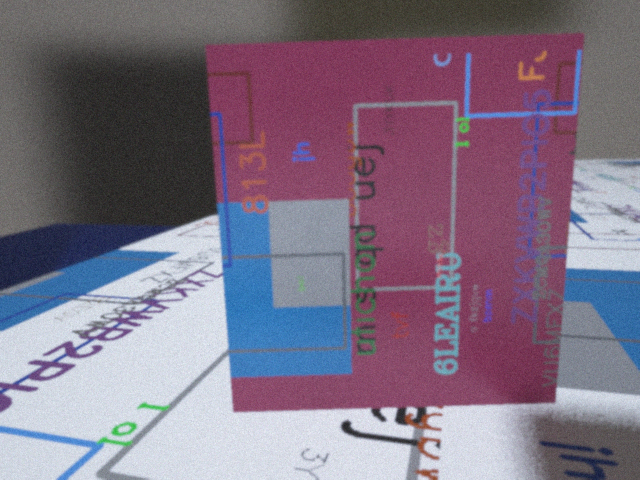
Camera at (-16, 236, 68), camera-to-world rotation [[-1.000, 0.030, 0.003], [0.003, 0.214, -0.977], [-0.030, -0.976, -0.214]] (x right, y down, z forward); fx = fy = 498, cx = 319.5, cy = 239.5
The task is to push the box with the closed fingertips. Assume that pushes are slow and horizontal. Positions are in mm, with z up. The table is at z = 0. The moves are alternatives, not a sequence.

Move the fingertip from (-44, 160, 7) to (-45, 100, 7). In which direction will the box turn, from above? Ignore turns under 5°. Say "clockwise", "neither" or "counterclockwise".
counterclockwise

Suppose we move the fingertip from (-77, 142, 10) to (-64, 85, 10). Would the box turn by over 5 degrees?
Yes

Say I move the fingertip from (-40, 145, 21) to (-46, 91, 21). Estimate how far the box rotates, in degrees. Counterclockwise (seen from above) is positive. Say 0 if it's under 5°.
14
